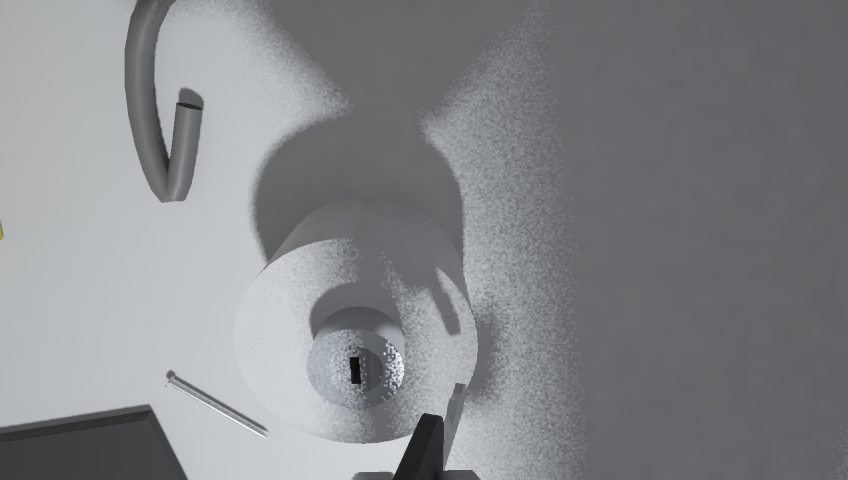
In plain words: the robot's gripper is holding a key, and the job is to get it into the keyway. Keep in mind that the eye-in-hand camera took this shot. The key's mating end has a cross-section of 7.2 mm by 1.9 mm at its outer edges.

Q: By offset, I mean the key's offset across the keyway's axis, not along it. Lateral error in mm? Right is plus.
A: 24.9 mm

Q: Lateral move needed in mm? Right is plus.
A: -24.9 mm

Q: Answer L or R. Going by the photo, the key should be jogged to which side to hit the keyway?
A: L

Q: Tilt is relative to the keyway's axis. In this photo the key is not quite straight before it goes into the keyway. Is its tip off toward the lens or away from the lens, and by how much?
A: Away from the lens, 7°

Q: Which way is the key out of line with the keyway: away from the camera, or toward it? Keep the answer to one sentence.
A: It is out of line away from the camera.

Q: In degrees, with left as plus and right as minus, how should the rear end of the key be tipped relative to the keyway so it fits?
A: -17°

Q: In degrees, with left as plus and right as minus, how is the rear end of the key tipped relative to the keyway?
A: +17°
